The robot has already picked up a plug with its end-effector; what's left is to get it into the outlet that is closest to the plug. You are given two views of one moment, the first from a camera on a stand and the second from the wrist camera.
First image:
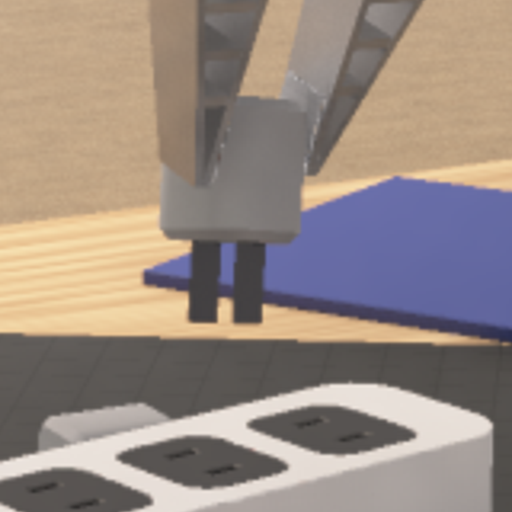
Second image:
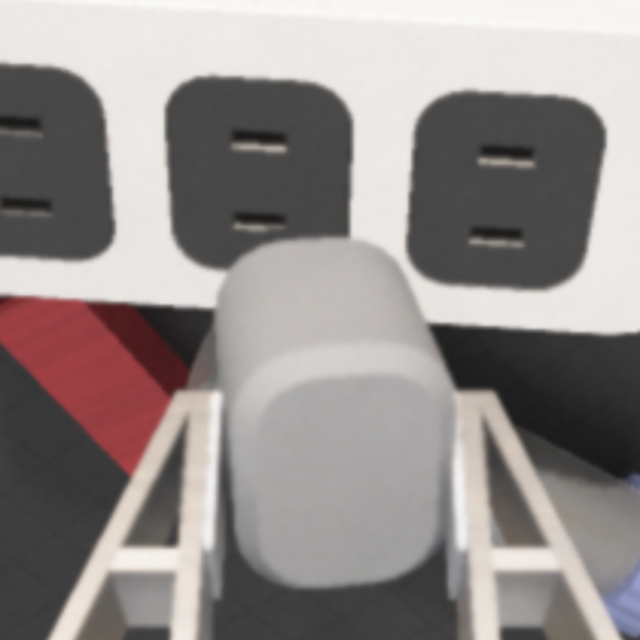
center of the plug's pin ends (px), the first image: [224, 323]
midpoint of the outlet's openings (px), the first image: [202, 461]
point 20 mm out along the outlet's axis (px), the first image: [202, 359]
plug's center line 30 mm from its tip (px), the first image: [232, 163]
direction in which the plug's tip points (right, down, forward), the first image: [-0.05, 0.99, 0.12]
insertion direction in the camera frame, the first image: [0.02, 0.93, 0.38]
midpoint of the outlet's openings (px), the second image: [259, 181]
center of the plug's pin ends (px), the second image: [295, 281]
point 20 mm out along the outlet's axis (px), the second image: [240, 268]
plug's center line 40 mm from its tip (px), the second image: [345, 473]
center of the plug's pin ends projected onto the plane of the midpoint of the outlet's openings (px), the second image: [313, 170]
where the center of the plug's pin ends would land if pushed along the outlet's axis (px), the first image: [224, 451]
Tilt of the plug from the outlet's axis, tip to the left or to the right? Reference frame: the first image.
left
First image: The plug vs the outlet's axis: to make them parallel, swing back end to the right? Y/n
no
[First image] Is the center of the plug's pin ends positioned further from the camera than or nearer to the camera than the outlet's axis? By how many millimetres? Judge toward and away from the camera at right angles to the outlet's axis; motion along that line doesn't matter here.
further, 6.3 mm
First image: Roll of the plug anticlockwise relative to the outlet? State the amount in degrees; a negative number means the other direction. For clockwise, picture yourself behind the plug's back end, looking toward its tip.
1
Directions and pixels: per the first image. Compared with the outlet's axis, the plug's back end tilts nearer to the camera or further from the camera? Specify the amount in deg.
further, 15°
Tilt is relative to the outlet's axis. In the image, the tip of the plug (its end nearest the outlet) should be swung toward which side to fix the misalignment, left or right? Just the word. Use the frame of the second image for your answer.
right
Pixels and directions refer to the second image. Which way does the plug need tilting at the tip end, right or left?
Right
